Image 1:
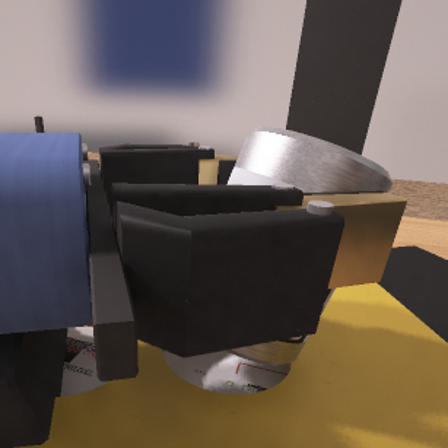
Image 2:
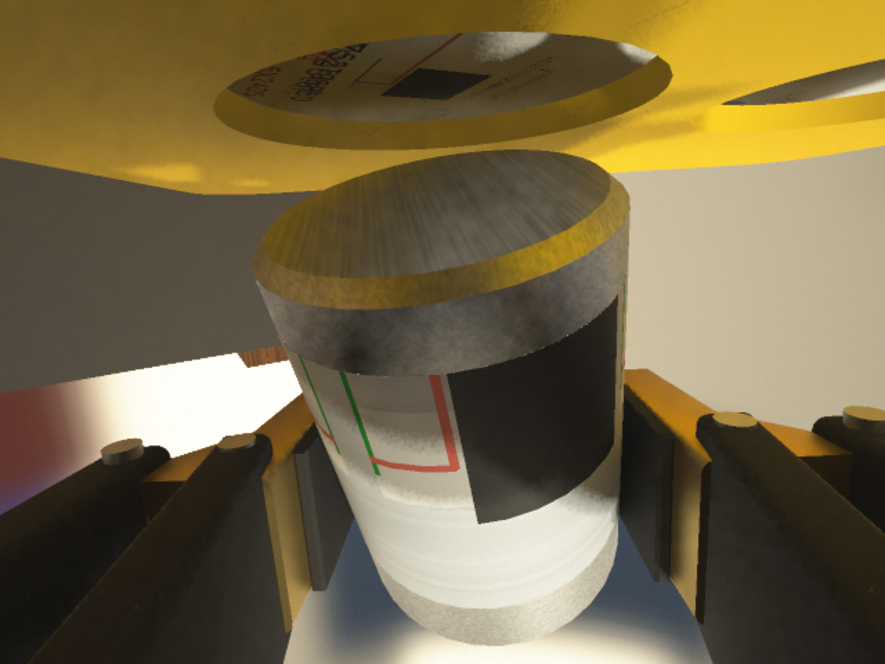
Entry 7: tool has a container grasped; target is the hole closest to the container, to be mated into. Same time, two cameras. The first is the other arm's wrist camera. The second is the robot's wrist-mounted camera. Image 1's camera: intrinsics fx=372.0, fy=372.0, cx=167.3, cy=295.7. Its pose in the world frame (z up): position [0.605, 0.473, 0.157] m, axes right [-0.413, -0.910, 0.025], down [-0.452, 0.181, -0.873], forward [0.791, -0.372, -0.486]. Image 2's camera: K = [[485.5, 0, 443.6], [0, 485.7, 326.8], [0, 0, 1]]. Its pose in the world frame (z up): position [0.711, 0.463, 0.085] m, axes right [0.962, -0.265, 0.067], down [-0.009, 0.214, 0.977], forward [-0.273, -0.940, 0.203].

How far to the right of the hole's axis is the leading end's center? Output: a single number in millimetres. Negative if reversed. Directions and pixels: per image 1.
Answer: 2.5

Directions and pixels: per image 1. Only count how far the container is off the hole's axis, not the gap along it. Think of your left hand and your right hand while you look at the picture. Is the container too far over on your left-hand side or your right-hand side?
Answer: It's too far over on the right-hand side.

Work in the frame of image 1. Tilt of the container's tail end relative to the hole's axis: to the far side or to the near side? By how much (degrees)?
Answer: far side, 14 deg

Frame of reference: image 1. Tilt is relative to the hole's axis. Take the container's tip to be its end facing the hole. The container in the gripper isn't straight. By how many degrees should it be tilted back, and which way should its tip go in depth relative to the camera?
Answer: 14°, tip away from the camera

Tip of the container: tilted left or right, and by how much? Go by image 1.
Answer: Left by 17°

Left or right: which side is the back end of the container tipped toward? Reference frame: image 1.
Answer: Right

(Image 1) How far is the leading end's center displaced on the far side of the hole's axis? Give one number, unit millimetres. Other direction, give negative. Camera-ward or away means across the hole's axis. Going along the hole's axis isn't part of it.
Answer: -0.9
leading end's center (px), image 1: (234, 331)
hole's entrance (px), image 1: (225, 348)
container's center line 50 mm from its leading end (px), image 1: (299, 195)
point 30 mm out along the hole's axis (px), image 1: (234, 275)
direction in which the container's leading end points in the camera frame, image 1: [-0.35, 0.88, 0.31]
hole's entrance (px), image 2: (441, 115)
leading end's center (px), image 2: (432, 197)
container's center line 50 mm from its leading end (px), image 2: (483, 475)
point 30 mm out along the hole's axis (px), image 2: (458, 369)
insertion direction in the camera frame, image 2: [-0.07, -0.98, -0.20]
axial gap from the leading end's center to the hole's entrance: 8.9 mm
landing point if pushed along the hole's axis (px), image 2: (427, 119)
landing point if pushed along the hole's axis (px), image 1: (232, 351)

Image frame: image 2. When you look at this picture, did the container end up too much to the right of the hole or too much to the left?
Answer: left

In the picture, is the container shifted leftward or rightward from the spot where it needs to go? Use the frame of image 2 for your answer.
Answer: It's shifted leftward.
